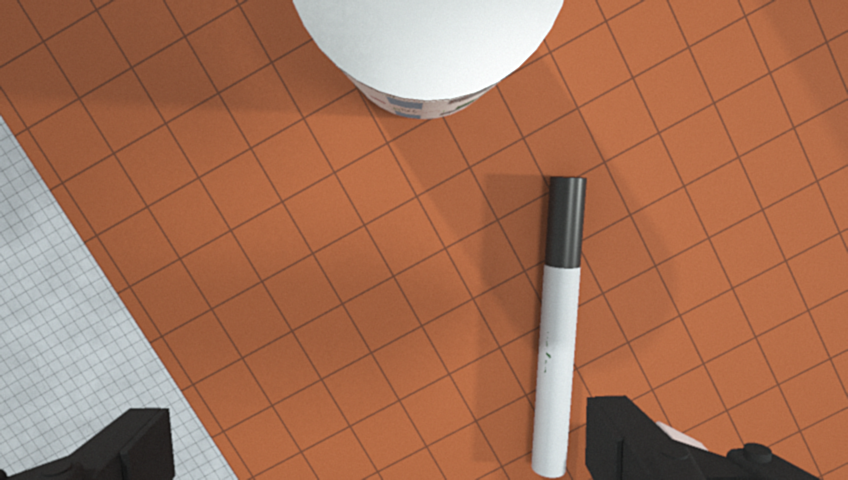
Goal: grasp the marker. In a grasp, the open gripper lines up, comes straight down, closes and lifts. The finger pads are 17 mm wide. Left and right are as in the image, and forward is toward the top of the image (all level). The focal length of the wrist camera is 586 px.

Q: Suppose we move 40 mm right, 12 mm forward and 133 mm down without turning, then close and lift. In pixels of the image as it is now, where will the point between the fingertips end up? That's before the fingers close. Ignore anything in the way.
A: (484, 269)

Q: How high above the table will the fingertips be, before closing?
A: 7 mm

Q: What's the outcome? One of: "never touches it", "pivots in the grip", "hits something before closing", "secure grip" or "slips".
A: secure grip
